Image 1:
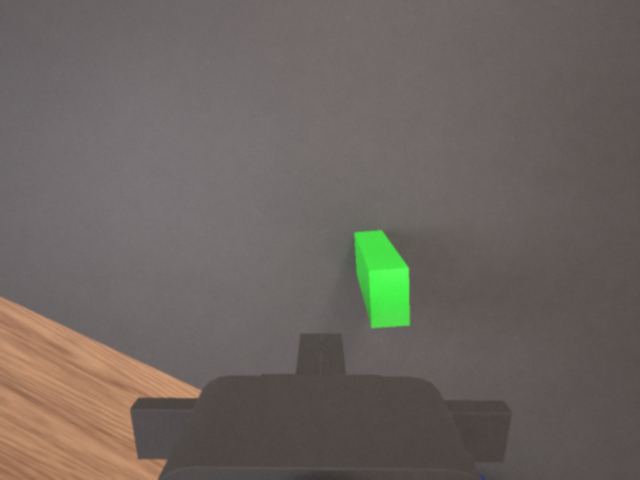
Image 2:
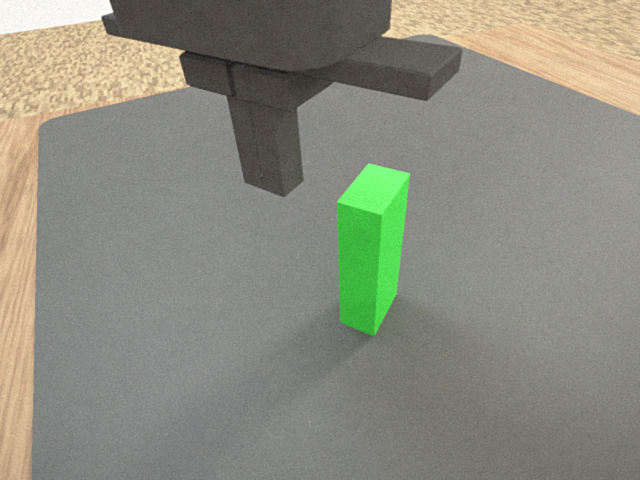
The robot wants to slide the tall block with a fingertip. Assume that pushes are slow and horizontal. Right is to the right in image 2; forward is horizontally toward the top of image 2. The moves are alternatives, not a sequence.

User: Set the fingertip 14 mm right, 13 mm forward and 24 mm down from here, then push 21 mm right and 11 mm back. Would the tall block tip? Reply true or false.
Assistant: true

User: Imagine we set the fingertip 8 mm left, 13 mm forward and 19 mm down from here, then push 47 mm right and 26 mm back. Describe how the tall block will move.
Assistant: It starts to tip over.
